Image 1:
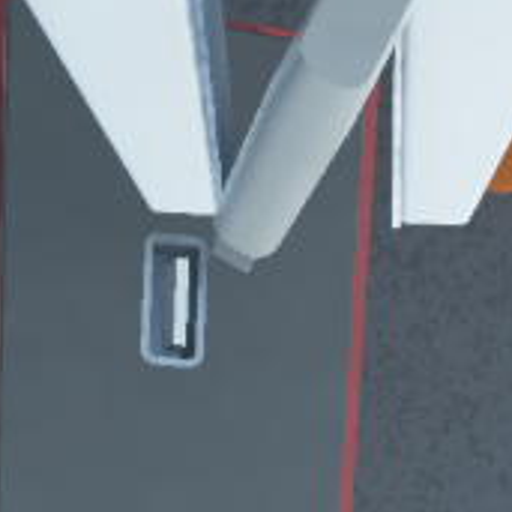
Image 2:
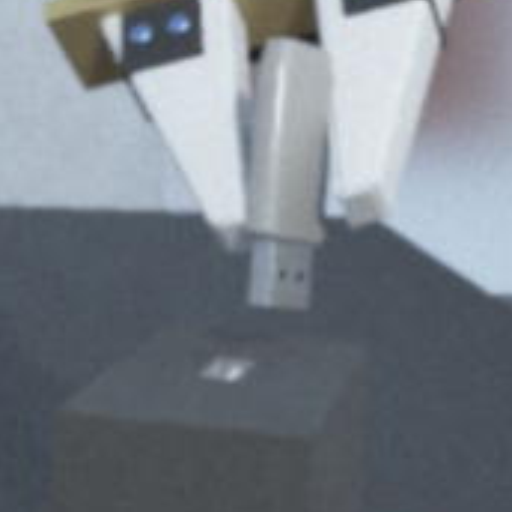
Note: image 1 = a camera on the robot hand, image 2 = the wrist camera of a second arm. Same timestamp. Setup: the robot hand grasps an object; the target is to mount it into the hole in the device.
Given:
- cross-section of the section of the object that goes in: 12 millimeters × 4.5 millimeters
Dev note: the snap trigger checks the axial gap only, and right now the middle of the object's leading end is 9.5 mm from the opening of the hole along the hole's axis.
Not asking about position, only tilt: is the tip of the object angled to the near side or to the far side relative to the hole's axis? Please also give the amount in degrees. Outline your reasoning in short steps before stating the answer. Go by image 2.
If it were straight, the object would be seen about 79° from end-on
It's seen about 91° from end-on
Its back end leans 91 - 79 = 12° to the far side, so its tip points to the near side
=> 12° to the near side

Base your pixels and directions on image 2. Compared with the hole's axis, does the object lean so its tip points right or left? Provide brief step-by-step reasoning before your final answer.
Tip at (278, 308)
30 mm back along its center line: (291, 138)
If it were straight, that would be at (286, 137)
The difference has a component of 5.7 px right
At about 5.62 px/mm, that's 5.7 / 5.62 = 1.0 mm
Its back end leans asin(1.0 / 30) = 2° that way, so its tip points left
=> left

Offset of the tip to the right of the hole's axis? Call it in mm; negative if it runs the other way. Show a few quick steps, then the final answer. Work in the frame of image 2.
Tip at (278, 308), hole at (227, 368)
Gap along the axis ≈ 9.5 mm
Pushed straight in, it lands at (275, 361)
Its miss has a component of 47.8 px right
Scale that way ≈ 5.73 px/mm
Offset = 47.8 / 5.73 = 8.3 mm
=> 8.3

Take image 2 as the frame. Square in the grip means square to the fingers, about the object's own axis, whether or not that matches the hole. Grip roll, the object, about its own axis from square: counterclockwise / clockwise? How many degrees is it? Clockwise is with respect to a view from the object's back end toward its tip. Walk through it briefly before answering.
Across its tip, its midline runs from (268, 307) to (288, 308)
Square in the fingers, that would run from (265, 307) to (290, 309)
So it's rolled about 24° clockwise
=> 24° clockwise

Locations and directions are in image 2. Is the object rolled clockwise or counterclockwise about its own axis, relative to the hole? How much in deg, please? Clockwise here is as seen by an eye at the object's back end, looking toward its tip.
26° clockwise

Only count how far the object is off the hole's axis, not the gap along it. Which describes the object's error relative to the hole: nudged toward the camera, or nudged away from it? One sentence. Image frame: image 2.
It's nudged away from the camera.

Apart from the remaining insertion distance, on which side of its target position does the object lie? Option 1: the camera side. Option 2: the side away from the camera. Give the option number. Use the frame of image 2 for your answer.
2

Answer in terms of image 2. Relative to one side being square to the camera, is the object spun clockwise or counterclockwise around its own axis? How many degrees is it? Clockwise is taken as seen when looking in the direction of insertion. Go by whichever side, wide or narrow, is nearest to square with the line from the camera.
36° clockwise
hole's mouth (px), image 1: (174, 300)
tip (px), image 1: (252, 216)
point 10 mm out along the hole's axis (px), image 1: (186, 292)
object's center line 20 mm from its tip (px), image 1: (292, 141)
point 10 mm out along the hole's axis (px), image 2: (230, 310)
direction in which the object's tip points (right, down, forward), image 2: [-0.08, 0.98, -0.17]
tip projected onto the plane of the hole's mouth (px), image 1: (237, 228)
